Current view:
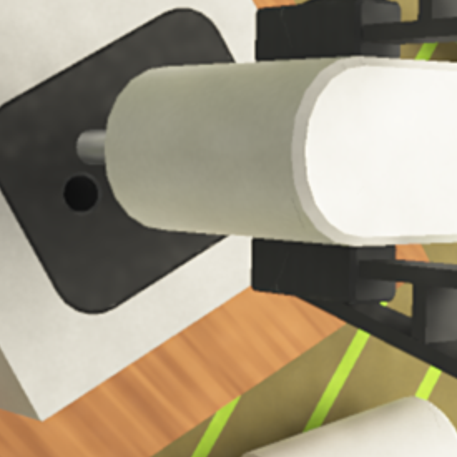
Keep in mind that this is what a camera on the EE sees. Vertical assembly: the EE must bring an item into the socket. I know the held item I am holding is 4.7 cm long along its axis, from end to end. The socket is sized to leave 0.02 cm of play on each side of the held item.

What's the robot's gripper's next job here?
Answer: Tilt the item's tail end 8 degrees up in the image and 15 degrees towards the camera, pivoting on its tip. Turn it 29 degrees counterclockwise, as seen from its tail end. Move the item 0.1 cm down in the image. Then slide it straight in.
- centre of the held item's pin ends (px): (146, 147)
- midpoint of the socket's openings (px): (139, 158)
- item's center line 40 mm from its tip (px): (382, 151)
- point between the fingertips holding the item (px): (272, 149)
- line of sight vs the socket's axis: 23 degrees
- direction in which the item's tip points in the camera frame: [-0.57, -0.02, 0.82]
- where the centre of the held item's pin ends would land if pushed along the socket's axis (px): (136, 149)
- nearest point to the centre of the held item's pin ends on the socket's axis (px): (149, 156)
